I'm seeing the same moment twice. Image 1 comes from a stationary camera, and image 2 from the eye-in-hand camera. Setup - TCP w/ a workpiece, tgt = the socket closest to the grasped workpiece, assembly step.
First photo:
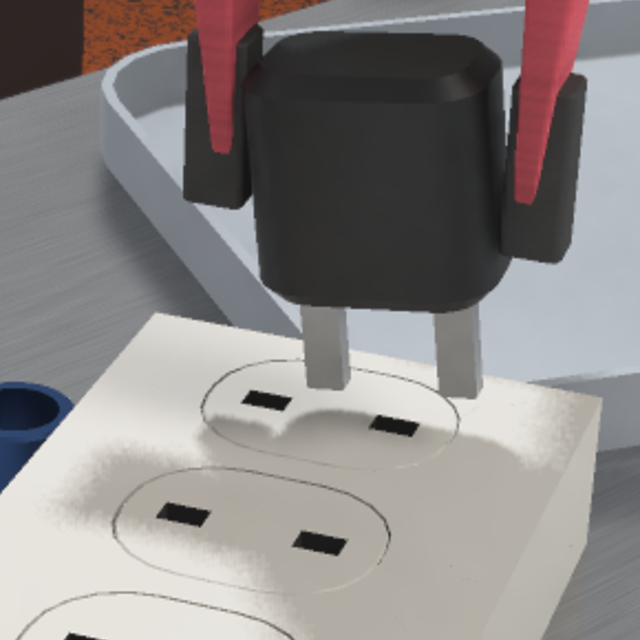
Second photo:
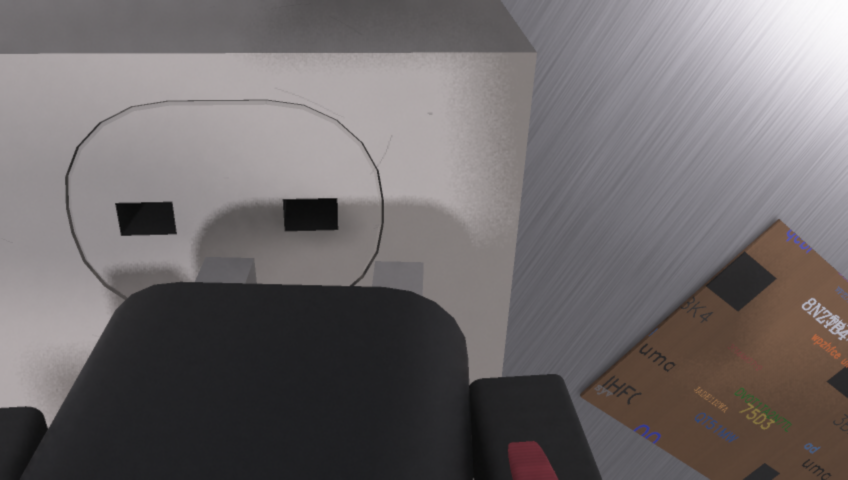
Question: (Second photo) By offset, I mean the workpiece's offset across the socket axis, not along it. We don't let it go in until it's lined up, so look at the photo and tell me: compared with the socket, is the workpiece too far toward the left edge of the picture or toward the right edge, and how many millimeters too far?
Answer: Toward the right edge, 11.9 mm

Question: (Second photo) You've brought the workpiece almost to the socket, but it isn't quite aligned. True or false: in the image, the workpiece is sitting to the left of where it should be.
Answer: False

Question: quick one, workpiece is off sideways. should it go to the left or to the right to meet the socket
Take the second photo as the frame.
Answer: to the left

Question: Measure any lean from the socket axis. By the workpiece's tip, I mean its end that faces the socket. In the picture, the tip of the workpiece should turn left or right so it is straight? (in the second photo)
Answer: left

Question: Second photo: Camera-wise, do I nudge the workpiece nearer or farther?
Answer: nearer
